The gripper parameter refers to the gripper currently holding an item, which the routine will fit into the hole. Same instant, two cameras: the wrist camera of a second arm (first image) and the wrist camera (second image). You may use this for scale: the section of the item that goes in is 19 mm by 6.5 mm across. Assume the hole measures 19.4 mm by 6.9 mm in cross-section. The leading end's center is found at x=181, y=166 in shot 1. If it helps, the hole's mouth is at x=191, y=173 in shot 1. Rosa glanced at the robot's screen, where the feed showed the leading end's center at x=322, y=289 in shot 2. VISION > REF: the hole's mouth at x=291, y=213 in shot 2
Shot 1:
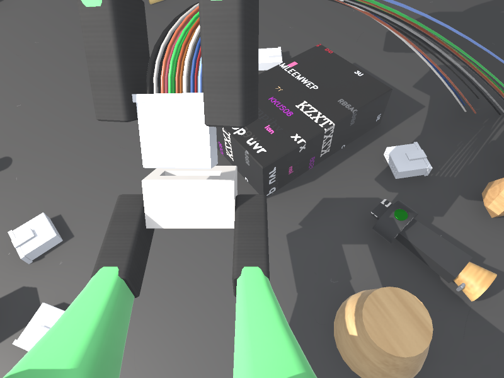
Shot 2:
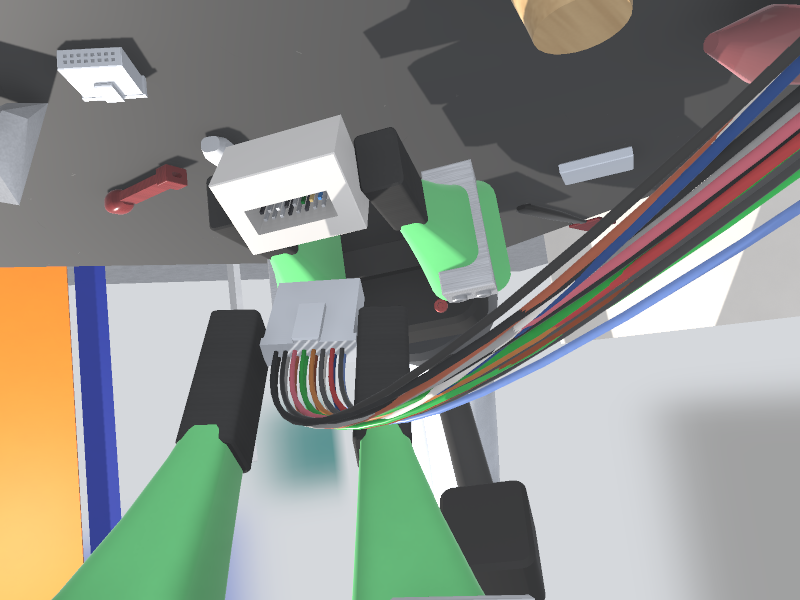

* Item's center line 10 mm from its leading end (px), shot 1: x=178, y=129
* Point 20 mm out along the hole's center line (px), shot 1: x=188, y=111
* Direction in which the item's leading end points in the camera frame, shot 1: [0.02, 0.96, 0.27]
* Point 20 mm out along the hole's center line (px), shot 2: x=275, y=276
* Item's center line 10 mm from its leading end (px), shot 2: x=316, y=321
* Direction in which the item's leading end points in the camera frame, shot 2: [0.03, -0.71, 0.71]
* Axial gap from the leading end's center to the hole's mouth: 6.4 mm
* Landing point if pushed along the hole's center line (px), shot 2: x=325, y=271
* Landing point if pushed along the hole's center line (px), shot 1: x=182, y=188

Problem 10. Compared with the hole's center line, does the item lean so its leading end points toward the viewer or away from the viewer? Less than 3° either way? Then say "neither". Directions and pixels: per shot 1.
neither

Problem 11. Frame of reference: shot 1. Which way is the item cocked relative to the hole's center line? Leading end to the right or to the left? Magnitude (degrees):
1° right

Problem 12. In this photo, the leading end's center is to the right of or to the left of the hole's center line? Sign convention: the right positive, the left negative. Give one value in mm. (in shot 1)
-2.9

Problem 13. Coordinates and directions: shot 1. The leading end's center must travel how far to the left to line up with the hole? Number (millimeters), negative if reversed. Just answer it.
-2.9

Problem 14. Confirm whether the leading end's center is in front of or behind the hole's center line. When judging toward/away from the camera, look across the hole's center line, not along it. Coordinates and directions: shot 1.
In front

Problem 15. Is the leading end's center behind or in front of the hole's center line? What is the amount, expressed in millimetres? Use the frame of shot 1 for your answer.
17.8 mm in front

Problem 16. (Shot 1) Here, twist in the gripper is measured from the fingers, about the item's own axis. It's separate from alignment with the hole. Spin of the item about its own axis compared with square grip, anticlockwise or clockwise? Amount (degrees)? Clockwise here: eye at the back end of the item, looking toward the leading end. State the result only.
5° anticlockwise

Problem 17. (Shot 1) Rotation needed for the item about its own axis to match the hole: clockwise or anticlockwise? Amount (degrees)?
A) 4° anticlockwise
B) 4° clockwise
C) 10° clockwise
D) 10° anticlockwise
D

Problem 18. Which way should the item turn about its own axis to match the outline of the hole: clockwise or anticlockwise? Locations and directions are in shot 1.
Anticlockwise

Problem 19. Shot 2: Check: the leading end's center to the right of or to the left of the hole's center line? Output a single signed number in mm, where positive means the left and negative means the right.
-10.1

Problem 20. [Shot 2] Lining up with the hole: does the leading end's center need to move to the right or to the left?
Left
